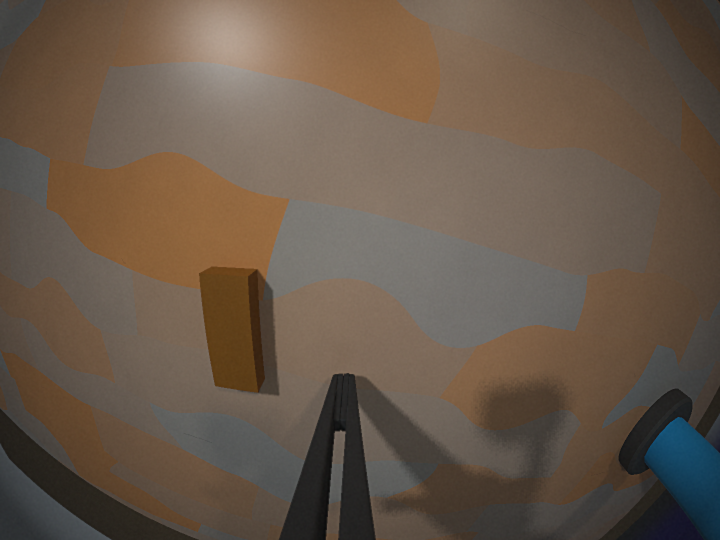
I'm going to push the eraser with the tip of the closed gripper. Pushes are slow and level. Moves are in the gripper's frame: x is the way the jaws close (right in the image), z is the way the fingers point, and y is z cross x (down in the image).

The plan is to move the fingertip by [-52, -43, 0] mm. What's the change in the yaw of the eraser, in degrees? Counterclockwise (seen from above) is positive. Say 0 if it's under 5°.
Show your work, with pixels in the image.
The push goes from [344, 378] to [220, 291].
In the image, it goes mostly left.
The center of mass is at [233, 331].
The push's line passes above the center of mass.
Pushing left, above the center of mass, turns it counterclockwise.
Answer: 32
